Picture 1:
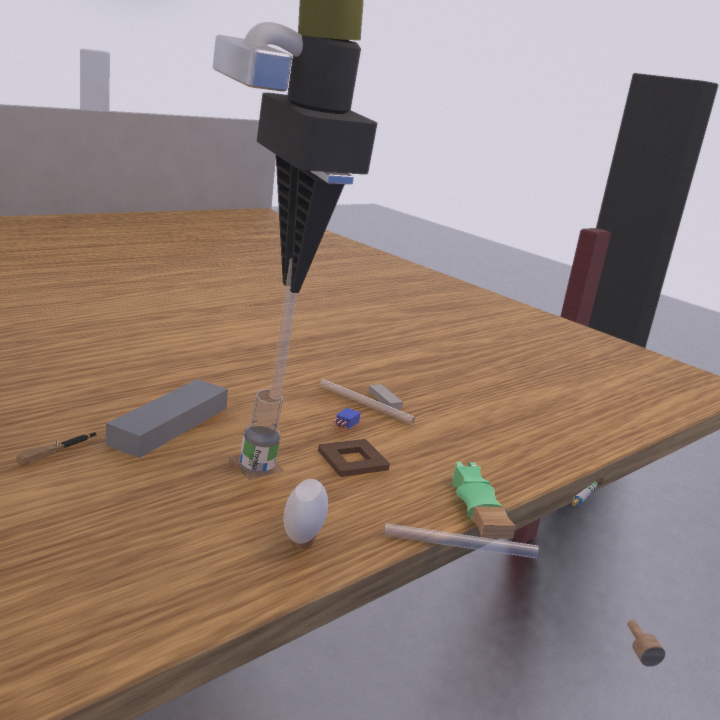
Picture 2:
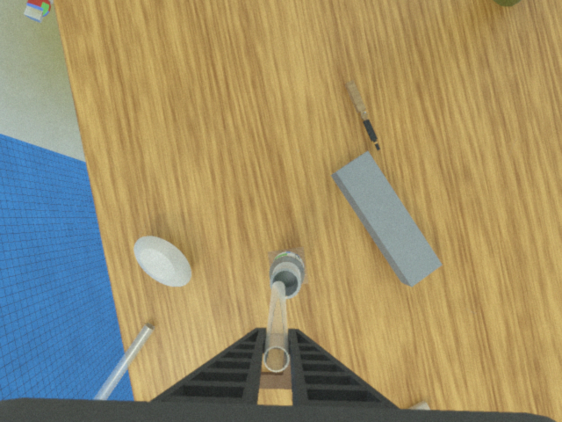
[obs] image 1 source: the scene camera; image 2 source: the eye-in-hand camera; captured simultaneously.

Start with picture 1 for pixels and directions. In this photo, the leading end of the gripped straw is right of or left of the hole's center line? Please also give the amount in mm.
right, 4.7 mm

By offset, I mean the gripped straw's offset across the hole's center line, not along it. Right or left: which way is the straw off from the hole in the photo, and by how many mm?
Right, 4.7 mm
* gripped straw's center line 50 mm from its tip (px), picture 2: (277, 306)
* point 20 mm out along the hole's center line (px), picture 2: (284, 289)
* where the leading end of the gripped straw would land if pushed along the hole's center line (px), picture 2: (278, 286)

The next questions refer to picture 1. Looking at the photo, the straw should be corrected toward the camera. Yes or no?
No

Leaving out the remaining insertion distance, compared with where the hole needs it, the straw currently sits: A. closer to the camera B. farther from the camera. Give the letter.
A
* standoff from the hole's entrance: 2.7 mm
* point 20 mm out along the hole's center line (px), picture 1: (273, 376)
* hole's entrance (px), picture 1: (269, 396)
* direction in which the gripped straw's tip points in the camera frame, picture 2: [0.00, 0.01, 1.00]
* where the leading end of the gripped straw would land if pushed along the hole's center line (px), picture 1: (274, 399)
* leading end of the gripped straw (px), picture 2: (278, 287)

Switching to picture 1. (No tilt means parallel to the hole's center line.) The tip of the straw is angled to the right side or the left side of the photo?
It is angled to the right side.

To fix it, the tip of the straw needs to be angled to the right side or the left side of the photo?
It needs to be angled to the left side.
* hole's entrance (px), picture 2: (285, 283)

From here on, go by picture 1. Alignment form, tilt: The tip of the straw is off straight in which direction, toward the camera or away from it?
The tip is off straight by 2° toward the camera.

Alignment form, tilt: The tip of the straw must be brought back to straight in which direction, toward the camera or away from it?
The tip must be brought back 2° away from the camera.
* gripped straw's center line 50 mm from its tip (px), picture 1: (283, 343)
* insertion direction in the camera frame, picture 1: [-0.21, 0.87, 0.45]
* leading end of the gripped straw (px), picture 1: (275, 396)

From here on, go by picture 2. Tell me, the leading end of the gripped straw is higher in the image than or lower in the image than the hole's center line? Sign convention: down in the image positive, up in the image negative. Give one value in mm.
2.5

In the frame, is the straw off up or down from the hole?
down
